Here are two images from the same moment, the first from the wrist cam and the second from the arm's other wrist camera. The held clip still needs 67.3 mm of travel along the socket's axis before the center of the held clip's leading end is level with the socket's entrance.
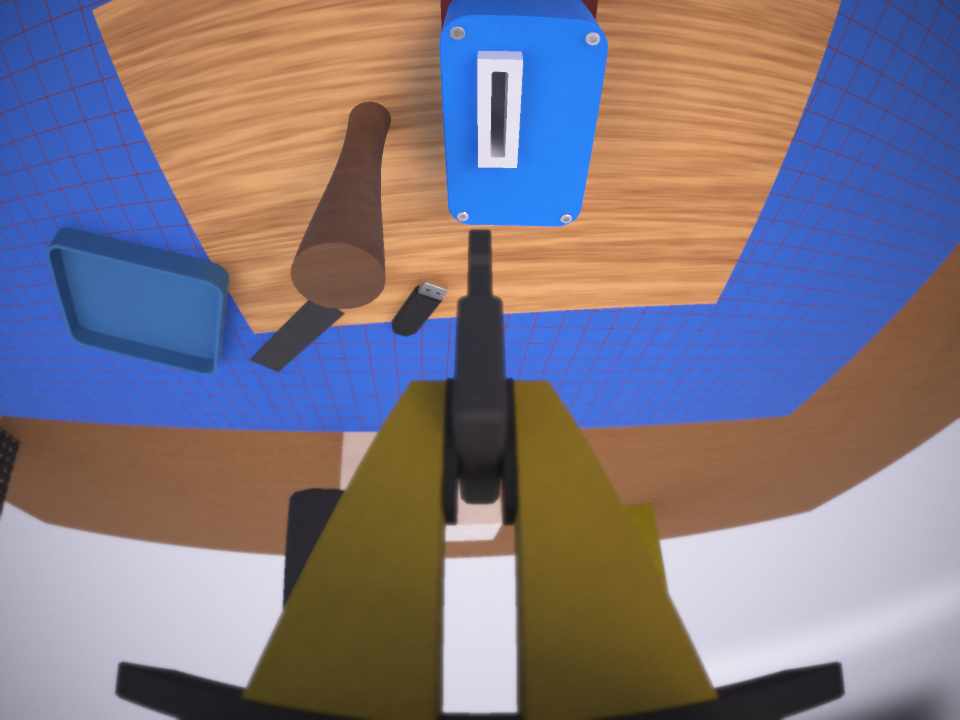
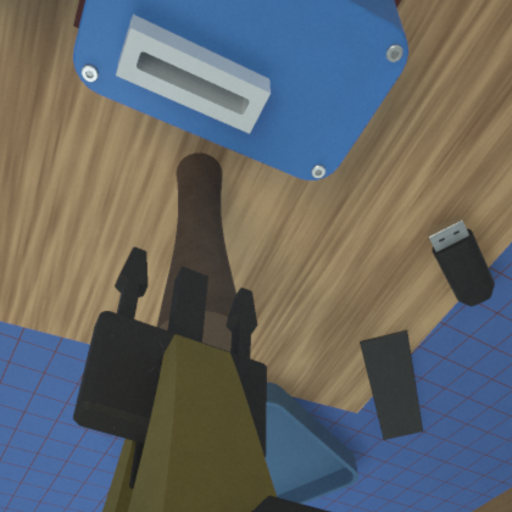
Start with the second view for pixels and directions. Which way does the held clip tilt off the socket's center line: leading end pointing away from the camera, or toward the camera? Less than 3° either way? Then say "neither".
neither

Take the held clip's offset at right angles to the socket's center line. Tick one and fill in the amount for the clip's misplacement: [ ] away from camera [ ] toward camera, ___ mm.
Away from camera, 6 mm

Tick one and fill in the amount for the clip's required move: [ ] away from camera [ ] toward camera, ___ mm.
Toward camera, 6 mm
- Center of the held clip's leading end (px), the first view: (480, 280)
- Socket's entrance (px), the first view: (498, 116)
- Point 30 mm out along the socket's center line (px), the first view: (500, 168)
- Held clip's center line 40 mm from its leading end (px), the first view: (480, 451)
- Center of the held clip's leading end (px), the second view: (191, 276)
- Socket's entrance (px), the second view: (194, 84)
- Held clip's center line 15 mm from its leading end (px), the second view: (185, 326)
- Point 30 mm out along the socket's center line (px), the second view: (190, 150)
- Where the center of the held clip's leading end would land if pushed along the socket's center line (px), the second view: (199, 106)
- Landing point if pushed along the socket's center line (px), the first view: (482, 126)

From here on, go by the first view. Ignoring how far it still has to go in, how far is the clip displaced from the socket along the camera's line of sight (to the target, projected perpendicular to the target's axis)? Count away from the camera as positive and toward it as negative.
+3 mm
